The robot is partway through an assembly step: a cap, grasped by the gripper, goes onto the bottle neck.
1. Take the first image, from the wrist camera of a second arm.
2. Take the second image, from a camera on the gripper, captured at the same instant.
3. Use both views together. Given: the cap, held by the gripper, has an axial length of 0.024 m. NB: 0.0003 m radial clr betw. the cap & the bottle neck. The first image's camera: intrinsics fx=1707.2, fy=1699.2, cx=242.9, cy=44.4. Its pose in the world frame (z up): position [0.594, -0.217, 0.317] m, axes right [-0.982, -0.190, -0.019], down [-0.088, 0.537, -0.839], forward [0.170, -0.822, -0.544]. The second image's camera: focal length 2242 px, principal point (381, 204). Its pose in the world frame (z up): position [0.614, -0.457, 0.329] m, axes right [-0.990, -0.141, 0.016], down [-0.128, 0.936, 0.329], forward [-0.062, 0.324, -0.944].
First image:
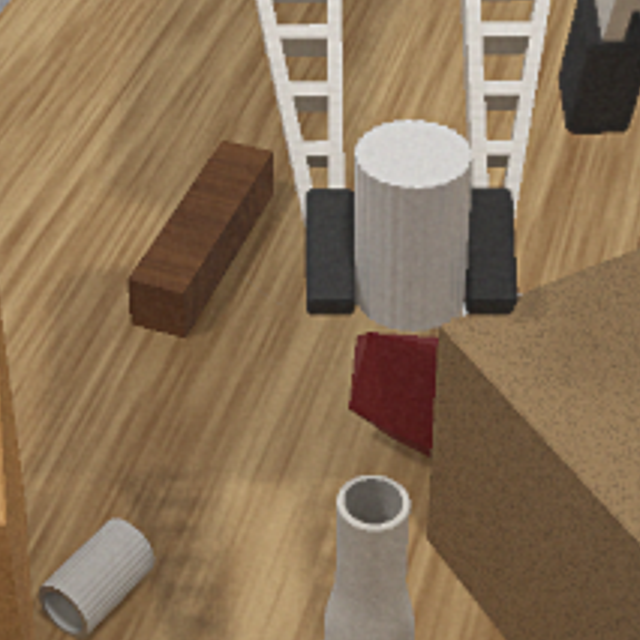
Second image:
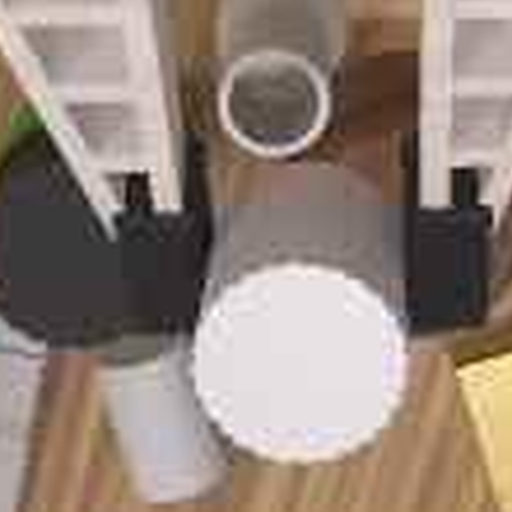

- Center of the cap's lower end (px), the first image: (409, 294)
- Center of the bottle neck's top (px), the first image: (373, 501)
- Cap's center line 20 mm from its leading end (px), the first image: (412, 177)
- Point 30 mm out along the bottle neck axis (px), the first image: (378, 354)
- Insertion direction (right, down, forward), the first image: [0.02, 0.84, 0.54]
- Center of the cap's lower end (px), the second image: (309, 250)
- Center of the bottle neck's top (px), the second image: (274, 103)
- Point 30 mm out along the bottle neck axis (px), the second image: (263, 205)
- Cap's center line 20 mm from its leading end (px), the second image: (301, 343)
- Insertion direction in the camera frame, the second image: [-0.02, -0.33, 0.94]
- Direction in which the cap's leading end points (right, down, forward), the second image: [0.00, -0.32, 0.95]
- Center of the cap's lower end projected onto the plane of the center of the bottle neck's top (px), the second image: (315, 102)
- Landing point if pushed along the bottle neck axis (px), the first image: (400, 501)
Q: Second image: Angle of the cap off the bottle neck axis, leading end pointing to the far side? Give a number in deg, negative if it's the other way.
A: +1
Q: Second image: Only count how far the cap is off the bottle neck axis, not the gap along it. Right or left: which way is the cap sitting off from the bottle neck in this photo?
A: right
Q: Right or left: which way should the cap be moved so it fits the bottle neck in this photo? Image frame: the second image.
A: left
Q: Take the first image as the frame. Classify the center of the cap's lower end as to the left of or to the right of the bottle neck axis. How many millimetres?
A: Right, 4.0 mm
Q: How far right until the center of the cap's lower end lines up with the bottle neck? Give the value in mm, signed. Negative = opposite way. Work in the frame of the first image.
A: -4.0
